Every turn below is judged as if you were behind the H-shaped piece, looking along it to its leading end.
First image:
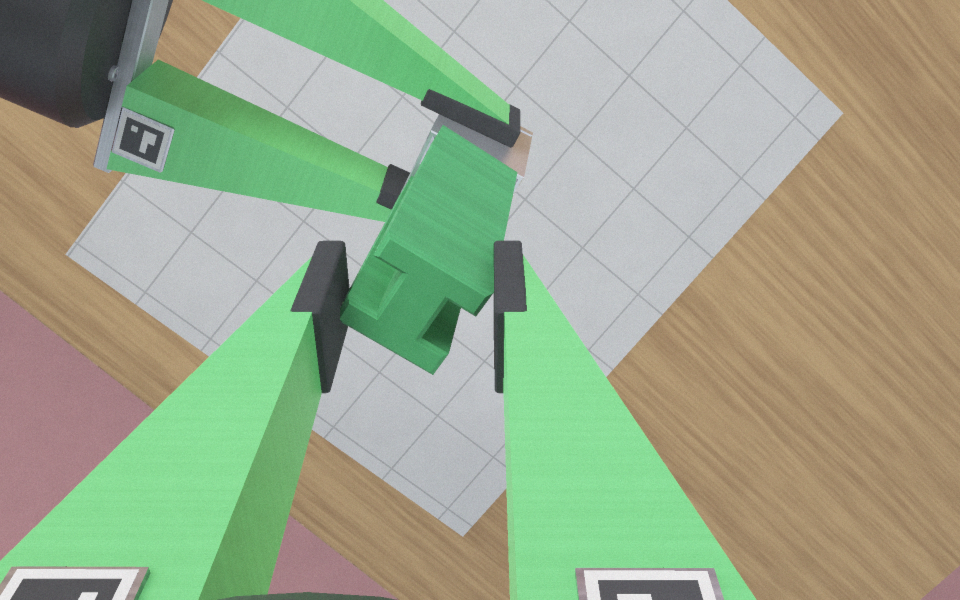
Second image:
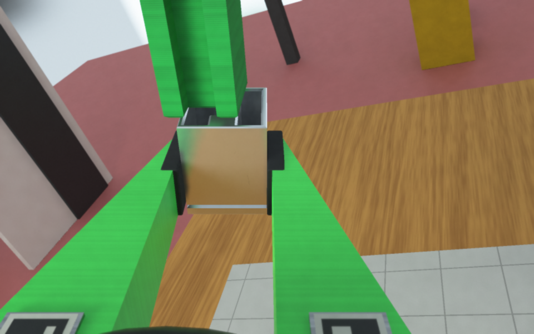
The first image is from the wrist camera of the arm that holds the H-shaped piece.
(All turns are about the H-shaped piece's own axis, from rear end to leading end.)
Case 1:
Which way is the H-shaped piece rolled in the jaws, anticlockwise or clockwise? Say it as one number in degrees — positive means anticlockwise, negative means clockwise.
-32

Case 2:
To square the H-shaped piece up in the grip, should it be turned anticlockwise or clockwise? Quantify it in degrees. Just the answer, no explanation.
Anticlockwise, 32°

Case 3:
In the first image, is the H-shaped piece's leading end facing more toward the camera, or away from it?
Away
